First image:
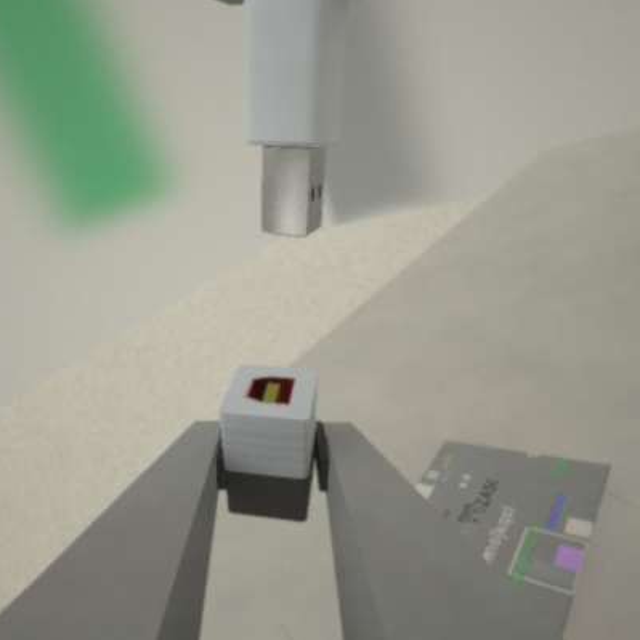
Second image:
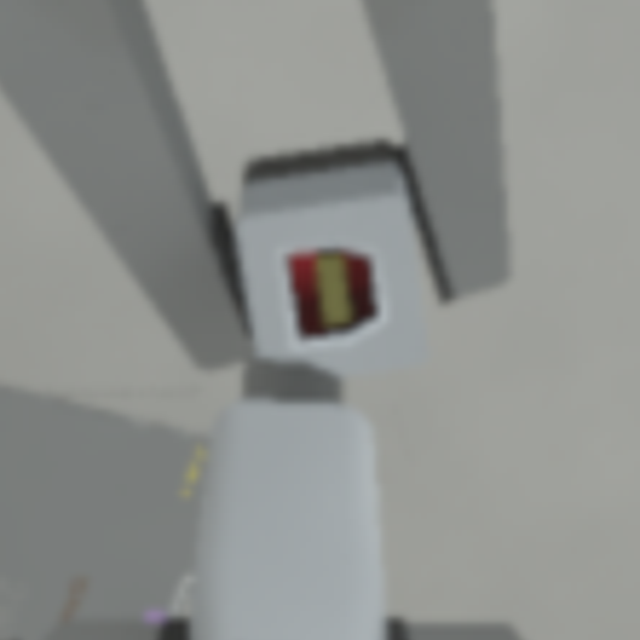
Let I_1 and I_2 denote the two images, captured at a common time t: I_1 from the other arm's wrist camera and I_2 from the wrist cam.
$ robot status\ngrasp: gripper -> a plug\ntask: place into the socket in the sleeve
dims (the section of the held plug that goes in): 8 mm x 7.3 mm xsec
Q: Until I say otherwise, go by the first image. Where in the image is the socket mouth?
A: (271, 389)

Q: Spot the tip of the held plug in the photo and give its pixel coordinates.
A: (290, 230)

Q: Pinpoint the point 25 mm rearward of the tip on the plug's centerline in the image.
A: (297, 36)

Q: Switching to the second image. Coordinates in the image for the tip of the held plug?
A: (291, 407)

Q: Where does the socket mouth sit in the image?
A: (333, 292)

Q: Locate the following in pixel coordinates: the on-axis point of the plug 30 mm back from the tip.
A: (285, 625)

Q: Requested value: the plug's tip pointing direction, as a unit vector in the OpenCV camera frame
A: [0.03, -0.40, 0.92]

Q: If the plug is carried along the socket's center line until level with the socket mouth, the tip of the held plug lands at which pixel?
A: (291, 291)

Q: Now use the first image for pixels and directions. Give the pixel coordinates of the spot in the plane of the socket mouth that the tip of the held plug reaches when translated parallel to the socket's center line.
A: (290, 393)

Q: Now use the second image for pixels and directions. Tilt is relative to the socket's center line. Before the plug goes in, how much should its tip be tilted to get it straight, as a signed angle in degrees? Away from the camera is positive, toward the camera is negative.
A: +4°

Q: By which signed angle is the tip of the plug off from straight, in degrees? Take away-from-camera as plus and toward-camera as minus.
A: -4°

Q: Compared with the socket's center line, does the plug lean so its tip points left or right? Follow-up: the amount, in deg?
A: Right, 1°

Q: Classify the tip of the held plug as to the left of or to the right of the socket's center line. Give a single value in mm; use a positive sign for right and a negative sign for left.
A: -4

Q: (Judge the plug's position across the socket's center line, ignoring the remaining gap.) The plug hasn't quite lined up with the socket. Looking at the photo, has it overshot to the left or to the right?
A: It has overshot to the left.

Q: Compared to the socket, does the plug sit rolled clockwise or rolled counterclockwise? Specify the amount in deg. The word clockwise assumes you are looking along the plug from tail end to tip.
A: Clockwise, 11°
